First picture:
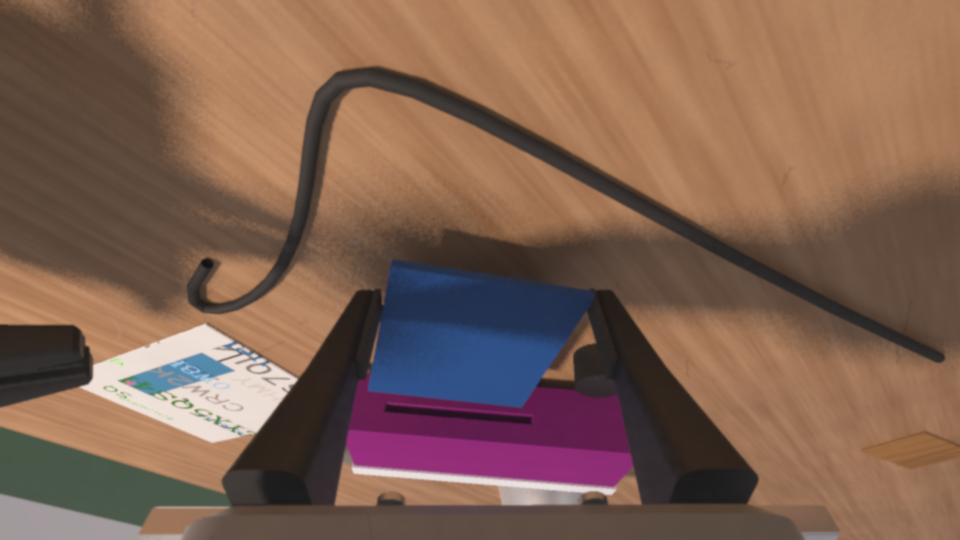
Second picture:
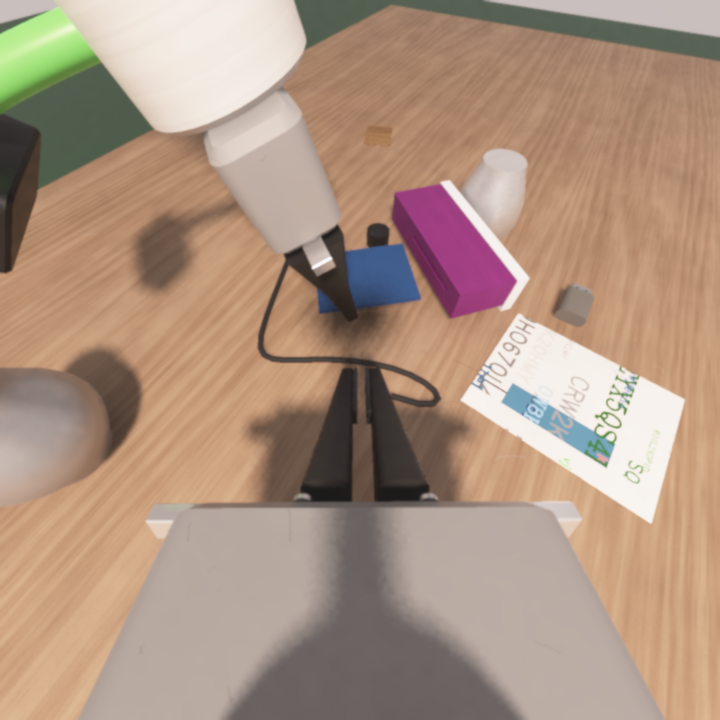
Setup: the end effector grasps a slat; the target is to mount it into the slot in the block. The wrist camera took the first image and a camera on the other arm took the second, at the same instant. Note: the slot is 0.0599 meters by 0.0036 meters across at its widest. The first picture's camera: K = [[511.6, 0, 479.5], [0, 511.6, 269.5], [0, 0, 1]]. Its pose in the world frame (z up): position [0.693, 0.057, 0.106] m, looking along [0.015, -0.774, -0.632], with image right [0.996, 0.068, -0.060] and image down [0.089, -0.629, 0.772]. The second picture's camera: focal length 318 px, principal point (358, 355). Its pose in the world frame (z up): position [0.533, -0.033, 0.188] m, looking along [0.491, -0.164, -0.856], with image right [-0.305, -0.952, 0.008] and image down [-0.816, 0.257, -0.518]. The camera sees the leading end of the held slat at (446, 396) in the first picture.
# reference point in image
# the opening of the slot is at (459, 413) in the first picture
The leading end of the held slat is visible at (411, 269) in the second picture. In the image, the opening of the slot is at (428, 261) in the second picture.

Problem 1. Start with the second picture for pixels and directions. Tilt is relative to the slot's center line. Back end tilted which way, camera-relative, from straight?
Away from the camera.
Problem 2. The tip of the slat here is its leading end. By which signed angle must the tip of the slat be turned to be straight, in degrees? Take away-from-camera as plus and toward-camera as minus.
+9°
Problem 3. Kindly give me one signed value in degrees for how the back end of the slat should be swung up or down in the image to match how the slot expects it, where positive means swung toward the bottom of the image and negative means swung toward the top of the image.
+5°
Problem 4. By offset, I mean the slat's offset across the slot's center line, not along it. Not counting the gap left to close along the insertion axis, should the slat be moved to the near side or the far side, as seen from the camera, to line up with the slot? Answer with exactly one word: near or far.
far
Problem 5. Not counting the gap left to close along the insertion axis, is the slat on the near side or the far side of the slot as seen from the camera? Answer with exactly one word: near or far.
near
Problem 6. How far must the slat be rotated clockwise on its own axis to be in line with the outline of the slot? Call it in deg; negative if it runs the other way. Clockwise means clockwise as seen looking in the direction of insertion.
4
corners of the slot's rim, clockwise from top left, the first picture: (386, 403), (532, 415), (532, 424), (384, 411)
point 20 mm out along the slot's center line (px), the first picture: (461, 391)
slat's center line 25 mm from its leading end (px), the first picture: (461, 362)
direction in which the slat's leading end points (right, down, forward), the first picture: [-0.25, 0.65, 0.72]
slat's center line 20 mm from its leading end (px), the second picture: (384, 273)
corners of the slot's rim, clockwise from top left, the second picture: (413, 234), (446, 287), (445, 291), (412, 237)
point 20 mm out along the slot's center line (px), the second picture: (404, 266)
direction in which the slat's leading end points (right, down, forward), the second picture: [0.99, -0.14, 0.02]
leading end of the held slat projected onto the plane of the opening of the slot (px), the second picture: (431, 265)
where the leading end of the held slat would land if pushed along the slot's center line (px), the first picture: (446, 413)
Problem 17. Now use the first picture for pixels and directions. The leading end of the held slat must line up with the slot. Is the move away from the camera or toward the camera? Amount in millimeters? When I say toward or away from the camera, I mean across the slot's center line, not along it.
away, 0.5 mm
